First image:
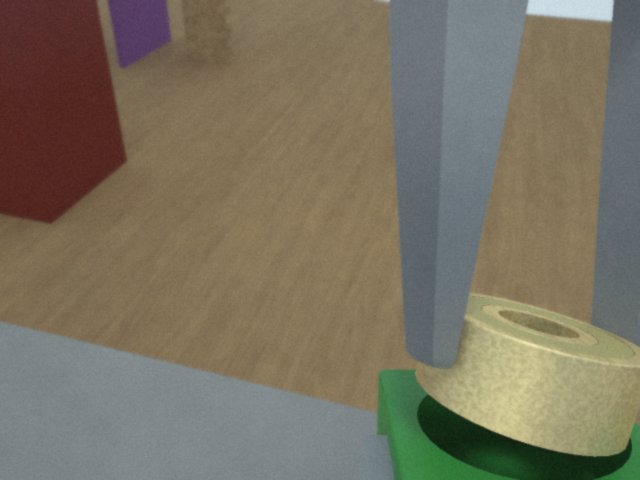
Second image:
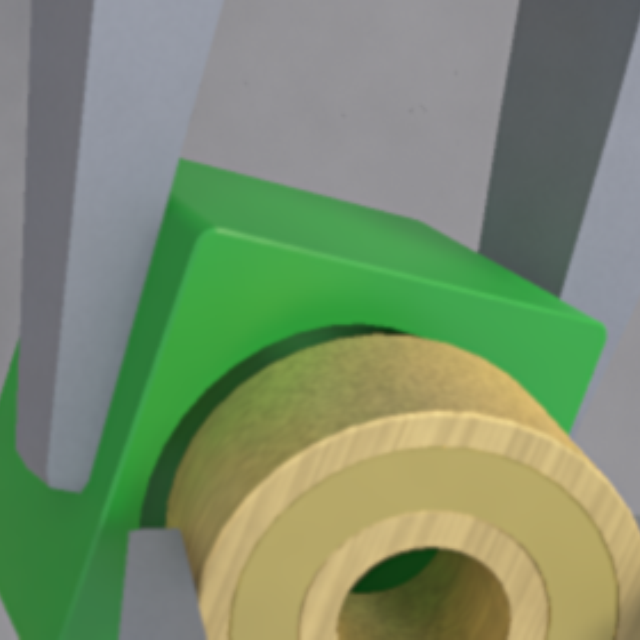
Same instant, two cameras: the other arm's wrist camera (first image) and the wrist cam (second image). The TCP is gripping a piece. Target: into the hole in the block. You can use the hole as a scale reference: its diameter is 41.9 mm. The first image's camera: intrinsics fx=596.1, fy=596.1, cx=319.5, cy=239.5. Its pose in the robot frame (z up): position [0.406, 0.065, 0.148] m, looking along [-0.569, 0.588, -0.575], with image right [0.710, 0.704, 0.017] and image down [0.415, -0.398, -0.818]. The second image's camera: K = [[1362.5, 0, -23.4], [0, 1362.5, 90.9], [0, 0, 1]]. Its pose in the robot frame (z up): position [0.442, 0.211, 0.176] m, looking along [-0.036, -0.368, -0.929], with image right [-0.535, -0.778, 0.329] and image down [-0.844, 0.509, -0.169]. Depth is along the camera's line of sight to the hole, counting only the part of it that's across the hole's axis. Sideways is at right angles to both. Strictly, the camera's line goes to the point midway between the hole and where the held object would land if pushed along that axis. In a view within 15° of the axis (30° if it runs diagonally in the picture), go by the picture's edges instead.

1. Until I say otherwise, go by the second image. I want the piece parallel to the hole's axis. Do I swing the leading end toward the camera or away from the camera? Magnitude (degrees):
Toward, 9°
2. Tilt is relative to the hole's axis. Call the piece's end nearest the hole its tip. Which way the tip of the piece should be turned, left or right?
It should be turned to the left.
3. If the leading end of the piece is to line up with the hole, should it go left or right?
Left
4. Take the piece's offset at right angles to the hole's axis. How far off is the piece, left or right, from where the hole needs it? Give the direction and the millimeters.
2.2 mm right
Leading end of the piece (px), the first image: [515, 401]
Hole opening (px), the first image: [519, 422]
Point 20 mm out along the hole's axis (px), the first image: [525, 330]
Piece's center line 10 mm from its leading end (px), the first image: [529, 354]
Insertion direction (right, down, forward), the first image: [0.00, 0.98, 0.21]
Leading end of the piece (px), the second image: [369, 525]
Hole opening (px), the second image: [324, 509]
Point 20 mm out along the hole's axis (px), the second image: [431, 621]
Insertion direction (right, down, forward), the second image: [-0.25, -0.22, 0.94]
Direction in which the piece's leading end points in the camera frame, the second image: [-0.01, -0.23, 0.97]
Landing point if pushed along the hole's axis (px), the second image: [342, 497]
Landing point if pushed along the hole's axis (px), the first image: [514, 426]
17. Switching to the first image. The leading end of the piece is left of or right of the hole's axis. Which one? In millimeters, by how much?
Left, 0.9 mm
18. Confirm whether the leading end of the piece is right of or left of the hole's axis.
Left
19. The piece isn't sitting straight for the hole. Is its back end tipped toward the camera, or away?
Away
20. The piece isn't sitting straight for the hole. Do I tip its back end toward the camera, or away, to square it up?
Toward
